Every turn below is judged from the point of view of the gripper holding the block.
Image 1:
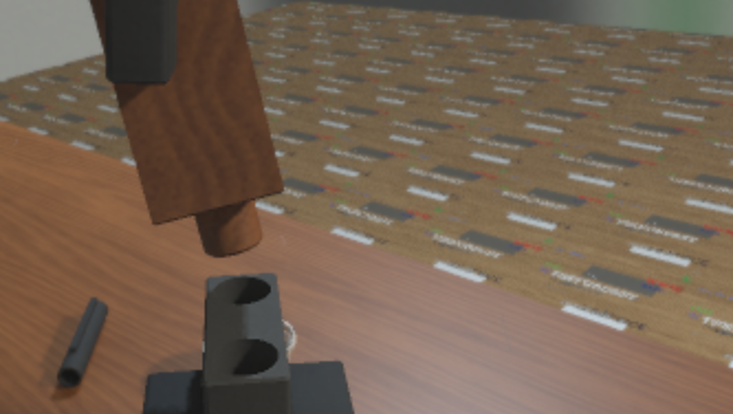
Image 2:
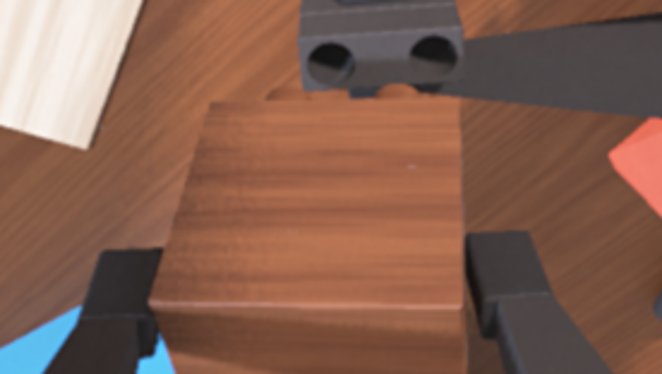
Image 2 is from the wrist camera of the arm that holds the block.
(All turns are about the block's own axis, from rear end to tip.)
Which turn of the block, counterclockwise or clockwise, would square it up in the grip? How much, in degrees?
clockwise, 6°

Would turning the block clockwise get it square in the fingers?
yes
